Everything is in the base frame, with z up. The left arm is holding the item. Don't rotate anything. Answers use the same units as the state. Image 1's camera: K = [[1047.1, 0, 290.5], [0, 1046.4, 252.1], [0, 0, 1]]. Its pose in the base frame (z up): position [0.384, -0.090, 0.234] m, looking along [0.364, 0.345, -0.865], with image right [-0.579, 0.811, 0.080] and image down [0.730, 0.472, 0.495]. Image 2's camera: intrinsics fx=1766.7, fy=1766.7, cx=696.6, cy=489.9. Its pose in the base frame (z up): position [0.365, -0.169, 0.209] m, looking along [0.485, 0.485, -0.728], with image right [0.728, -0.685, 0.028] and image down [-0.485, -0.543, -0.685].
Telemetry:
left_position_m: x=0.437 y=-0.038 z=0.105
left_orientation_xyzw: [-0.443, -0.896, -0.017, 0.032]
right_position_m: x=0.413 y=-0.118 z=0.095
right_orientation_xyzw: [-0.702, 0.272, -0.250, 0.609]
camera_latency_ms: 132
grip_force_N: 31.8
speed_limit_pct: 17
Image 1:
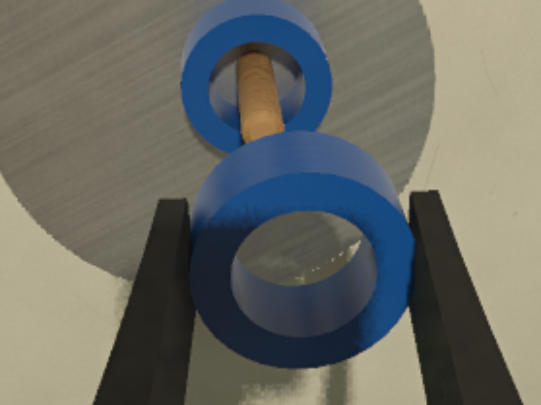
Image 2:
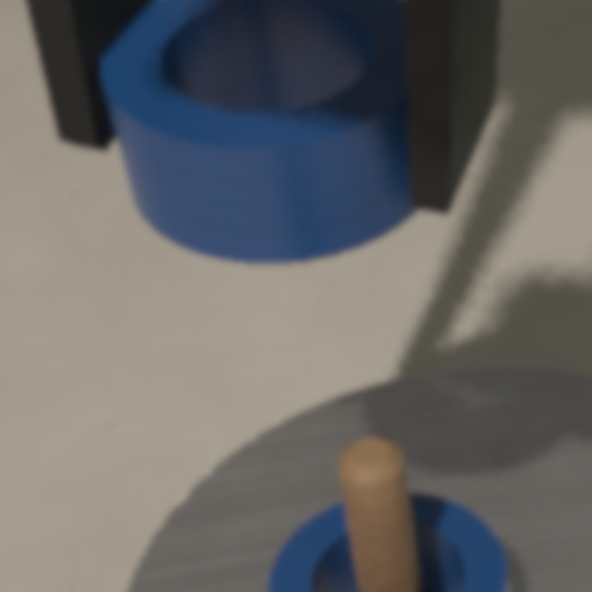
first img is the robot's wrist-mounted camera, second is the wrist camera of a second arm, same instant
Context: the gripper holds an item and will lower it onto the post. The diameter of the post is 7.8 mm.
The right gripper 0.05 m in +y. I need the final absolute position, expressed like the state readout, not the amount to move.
x=0.413 y=-0.068 z=0.095
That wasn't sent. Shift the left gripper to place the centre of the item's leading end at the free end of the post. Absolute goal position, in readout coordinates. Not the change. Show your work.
Now at x=0.437 y=-0.038 z=0.105
Move by x=0.005 y=0.001 z=-0.044
x: 0.437 + 0.005 = 0.442
y: -0.038 + 0.001 = -0.037
z: 0.105 - 0.044 = 0.061
Answer: x=0.442 y=-0.037 z=0.061
